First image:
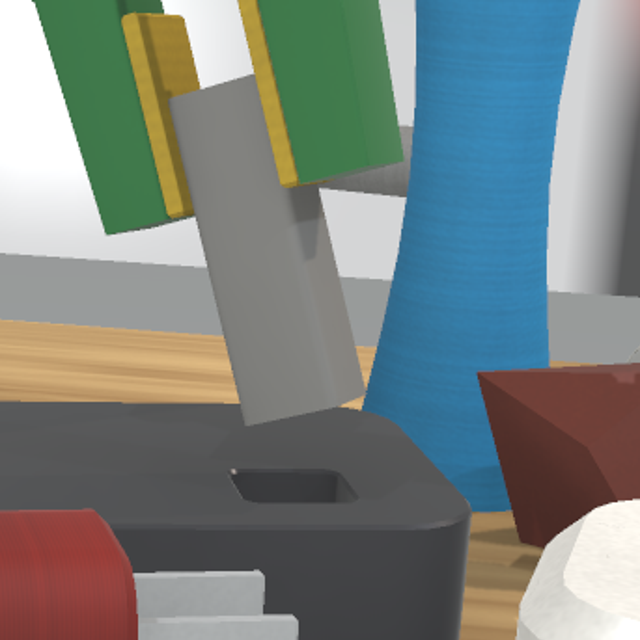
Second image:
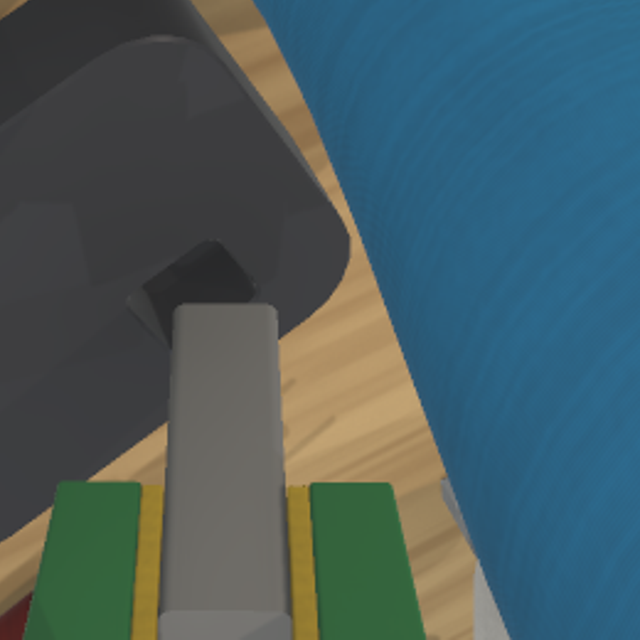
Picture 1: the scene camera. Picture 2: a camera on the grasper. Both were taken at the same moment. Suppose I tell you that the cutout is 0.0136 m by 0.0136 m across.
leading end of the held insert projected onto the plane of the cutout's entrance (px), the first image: (300, 484)
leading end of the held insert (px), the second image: (225, 346)
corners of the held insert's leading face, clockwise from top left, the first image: (241, 427), (276, 413), (369, 393), (337, 406)
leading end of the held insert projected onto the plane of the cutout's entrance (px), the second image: (200, 290)

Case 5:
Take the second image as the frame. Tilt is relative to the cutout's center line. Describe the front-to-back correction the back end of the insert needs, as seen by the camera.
Leaning away from the camera

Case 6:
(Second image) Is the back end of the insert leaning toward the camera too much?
Yes
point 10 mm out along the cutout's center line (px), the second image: (221, 358)
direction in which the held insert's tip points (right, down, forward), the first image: [0.24, 0.97, 0.09]
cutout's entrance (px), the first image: (292, 485)
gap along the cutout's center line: 9.4 mm

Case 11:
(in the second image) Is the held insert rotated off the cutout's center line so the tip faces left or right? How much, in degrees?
right, 17 degrees

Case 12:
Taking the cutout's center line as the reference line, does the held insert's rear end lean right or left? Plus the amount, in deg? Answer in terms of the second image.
left, 17 degrees

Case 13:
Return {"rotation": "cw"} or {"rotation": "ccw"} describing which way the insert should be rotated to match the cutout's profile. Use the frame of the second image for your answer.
{"rotation": "ccw"}

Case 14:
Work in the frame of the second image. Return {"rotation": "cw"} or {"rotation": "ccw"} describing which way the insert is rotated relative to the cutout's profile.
{"rotation": "cw"}
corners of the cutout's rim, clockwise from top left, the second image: (123, 301), (213, 236), (263, 294), (176, 358)
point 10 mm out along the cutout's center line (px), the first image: (297, 406)
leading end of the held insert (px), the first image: (306, 410)

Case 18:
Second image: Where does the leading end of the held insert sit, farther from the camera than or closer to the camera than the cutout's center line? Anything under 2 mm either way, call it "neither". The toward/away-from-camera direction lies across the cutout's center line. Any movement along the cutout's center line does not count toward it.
neither

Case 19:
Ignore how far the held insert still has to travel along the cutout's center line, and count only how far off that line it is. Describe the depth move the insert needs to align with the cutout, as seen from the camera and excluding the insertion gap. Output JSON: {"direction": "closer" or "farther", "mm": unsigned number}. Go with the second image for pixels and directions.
{"direction": "farther", "mm": 0.8}
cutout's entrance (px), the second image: (194, 298)

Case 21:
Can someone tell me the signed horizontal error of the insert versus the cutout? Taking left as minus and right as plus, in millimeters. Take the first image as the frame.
+1.0 mm

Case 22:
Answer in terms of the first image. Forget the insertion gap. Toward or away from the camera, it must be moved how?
Toward the camera

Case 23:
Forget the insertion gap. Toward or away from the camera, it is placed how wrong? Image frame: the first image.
Too far away from the camera
